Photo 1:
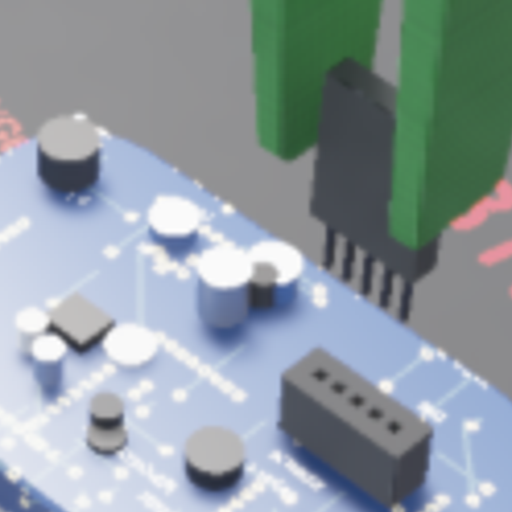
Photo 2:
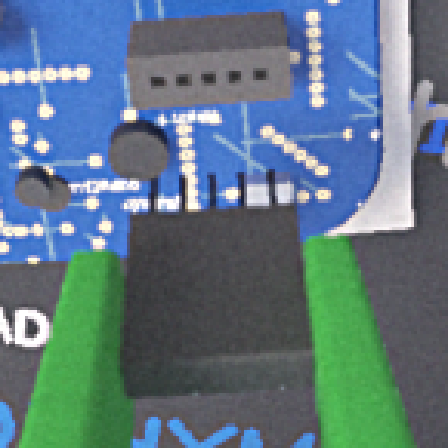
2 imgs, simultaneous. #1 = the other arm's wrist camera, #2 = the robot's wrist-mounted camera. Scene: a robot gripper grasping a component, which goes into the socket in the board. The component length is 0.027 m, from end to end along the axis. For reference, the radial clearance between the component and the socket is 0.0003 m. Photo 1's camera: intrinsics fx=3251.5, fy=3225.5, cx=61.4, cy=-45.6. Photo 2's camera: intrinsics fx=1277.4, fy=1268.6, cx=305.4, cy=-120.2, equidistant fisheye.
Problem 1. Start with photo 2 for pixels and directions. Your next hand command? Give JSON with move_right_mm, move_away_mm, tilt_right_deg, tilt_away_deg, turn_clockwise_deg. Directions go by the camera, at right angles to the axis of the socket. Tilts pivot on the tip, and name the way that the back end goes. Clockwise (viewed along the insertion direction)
{"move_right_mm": -0.2, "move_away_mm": -0.7, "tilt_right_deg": 0, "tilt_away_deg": 1, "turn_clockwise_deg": -1}
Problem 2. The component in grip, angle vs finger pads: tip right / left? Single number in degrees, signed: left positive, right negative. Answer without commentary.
1
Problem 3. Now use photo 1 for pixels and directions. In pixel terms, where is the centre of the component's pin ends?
[365, 293]
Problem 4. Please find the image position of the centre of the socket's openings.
[357, 400]
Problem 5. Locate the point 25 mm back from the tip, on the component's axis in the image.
[388, 111]
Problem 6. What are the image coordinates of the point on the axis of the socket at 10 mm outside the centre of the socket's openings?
[364, 334]
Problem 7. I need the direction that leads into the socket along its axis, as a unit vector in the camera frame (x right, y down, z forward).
[-0.01, 0.76, 0.64]
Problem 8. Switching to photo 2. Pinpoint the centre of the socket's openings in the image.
[209, 79]
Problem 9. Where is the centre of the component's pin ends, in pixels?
[212, 177]
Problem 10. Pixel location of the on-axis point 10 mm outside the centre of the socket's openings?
[210, 131]
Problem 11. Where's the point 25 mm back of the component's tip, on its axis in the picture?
[218, 360]
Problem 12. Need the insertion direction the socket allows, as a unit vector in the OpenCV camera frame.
[-0.07, -0.34, 0.94]
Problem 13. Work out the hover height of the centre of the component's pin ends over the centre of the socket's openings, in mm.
16.8 mm
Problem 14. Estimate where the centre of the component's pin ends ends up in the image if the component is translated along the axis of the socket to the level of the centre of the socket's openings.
[211, 85]
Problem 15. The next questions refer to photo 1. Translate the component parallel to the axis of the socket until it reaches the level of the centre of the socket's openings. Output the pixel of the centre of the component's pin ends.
[353, 404]
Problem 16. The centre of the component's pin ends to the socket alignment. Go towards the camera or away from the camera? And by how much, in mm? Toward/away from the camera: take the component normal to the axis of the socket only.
Away, 0.6 mm
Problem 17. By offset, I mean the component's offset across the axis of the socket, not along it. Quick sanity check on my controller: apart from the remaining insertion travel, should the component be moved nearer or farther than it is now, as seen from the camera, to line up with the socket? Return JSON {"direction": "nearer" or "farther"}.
{"direction": "farther"}
